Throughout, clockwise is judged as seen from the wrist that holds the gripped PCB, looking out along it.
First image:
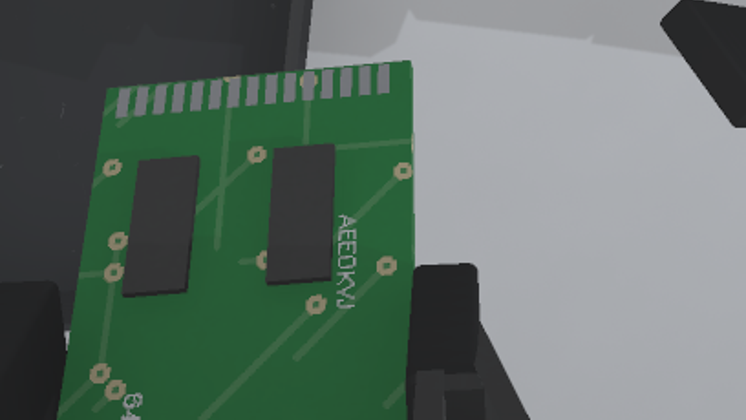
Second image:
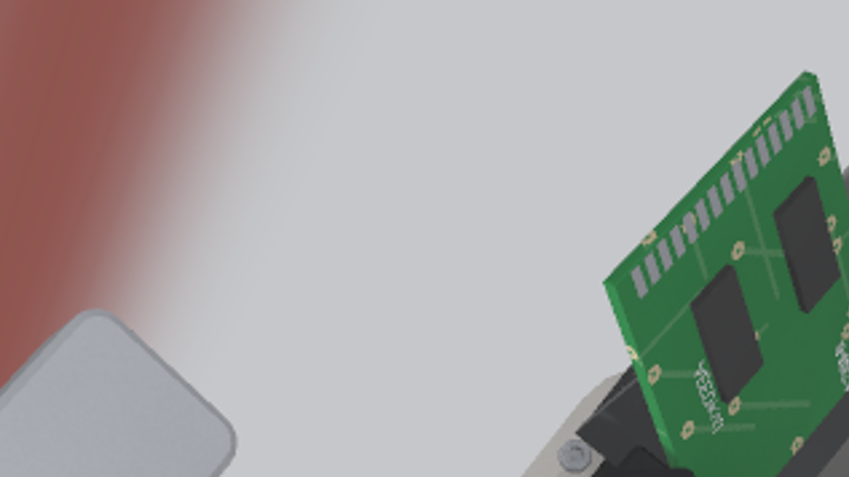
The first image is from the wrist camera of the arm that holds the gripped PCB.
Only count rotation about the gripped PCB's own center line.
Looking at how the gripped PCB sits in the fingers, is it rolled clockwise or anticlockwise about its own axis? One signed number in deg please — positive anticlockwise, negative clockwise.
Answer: 5
